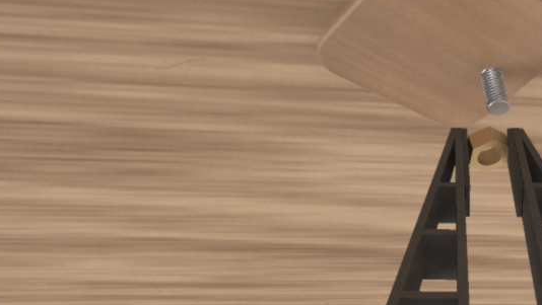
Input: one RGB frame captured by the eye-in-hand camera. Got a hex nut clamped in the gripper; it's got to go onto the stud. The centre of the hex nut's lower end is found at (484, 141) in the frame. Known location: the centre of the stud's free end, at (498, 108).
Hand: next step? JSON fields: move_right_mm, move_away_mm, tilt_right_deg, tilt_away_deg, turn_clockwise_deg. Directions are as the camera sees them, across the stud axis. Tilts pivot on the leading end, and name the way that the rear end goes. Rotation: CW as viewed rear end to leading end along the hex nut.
{"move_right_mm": 5.0, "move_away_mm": -2.6, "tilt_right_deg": -8, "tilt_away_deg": 6, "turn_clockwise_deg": 0}
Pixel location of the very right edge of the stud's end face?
(509, 106)
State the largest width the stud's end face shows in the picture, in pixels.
23 px
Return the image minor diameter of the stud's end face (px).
15 px
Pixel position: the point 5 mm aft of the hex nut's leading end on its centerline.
(490, 156)
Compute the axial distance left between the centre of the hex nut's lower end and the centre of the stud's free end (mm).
7.6 mm
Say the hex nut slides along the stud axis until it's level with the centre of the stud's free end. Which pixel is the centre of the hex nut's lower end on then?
(480, 118)
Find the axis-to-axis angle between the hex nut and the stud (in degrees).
10°
